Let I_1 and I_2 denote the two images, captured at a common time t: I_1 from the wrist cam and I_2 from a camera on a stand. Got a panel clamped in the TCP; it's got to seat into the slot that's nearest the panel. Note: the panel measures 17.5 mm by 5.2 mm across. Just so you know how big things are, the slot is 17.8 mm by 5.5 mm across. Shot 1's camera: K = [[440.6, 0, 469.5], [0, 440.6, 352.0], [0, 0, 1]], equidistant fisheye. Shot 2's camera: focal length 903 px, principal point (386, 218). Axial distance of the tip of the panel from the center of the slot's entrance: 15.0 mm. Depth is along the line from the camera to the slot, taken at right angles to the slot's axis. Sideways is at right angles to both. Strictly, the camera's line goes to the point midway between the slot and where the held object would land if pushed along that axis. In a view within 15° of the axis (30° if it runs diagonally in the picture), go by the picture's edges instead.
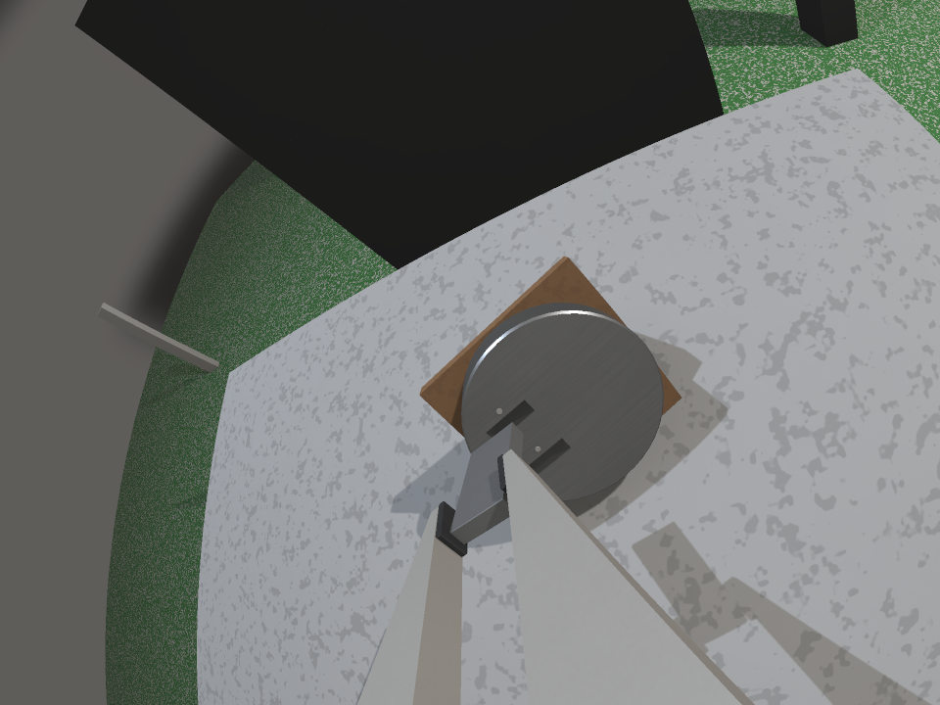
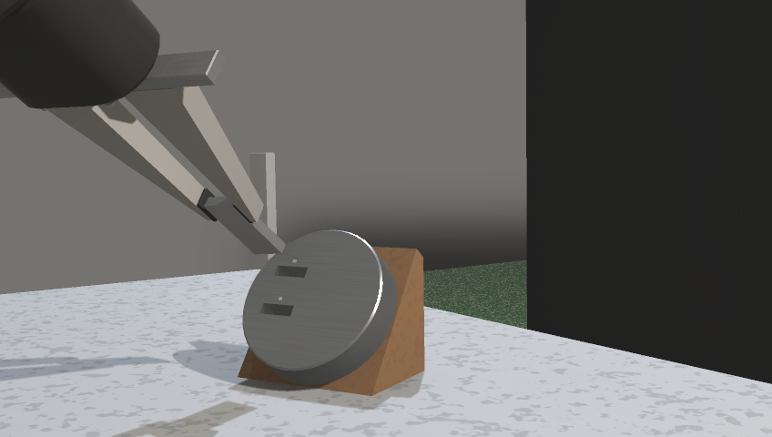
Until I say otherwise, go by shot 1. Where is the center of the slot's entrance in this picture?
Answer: (510, 421)
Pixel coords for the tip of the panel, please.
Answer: (496, 443)
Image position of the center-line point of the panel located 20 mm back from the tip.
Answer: (490, 479)
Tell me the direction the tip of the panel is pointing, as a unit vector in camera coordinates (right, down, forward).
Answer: [0.14, -0.31, 0.94]
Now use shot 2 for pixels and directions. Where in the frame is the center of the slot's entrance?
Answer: (290, 271)
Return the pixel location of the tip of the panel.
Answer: (270, 249)
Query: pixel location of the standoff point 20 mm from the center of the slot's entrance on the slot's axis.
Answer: (269, 250)
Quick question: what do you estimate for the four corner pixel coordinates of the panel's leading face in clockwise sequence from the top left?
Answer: (258, 245), (286, 244), (282, 253), (254, 254)
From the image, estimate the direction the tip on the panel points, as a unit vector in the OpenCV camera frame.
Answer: [0.50, 0.58, 0.65]
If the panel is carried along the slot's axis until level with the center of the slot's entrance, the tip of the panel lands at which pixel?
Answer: (285, 265)
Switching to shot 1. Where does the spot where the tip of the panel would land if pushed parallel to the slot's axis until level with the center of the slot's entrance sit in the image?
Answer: (494, 423)
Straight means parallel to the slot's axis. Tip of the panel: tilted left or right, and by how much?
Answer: Right by 8°
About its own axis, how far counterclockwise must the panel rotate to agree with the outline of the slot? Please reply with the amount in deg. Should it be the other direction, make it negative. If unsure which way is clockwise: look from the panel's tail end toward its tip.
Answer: 0
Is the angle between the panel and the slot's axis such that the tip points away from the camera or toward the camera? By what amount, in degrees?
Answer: 1° toward
